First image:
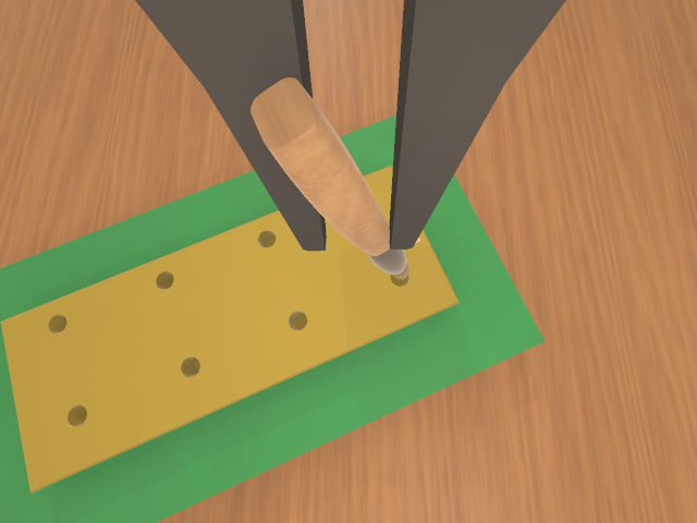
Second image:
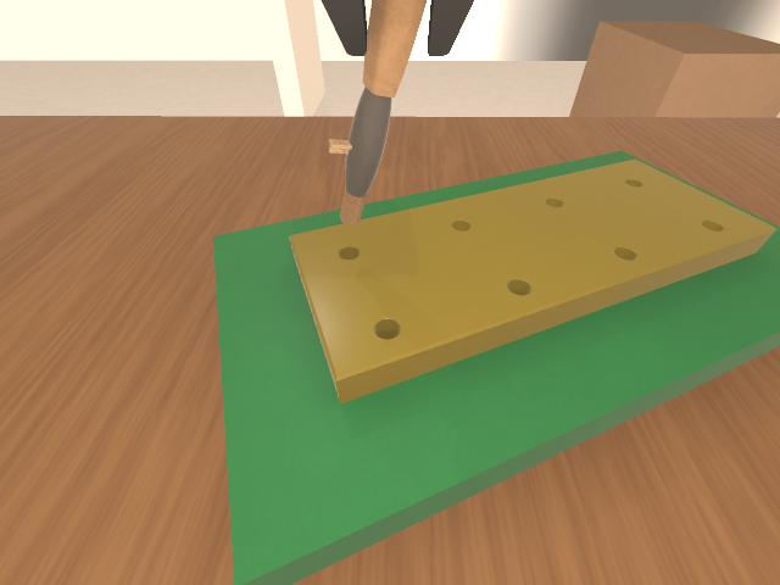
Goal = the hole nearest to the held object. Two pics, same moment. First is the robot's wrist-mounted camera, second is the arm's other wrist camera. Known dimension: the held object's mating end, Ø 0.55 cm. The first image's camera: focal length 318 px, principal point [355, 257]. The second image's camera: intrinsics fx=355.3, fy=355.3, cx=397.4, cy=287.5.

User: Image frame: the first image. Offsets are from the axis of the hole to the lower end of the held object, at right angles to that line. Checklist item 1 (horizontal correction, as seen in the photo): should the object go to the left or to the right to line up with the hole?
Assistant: Right
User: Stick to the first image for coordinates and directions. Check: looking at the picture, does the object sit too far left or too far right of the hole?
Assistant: Too far left
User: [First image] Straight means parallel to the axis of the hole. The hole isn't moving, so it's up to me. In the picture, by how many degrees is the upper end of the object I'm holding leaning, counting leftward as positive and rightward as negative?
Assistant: 16°
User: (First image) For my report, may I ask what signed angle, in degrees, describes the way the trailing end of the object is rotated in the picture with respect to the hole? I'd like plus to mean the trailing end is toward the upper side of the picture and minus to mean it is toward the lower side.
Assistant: +2°
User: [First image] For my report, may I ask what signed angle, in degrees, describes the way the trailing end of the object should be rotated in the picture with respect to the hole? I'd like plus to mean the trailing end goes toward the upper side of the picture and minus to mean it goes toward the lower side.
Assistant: -2°
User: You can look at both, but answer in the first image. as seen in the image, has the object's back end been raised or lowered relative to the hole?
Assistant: it's been raised.
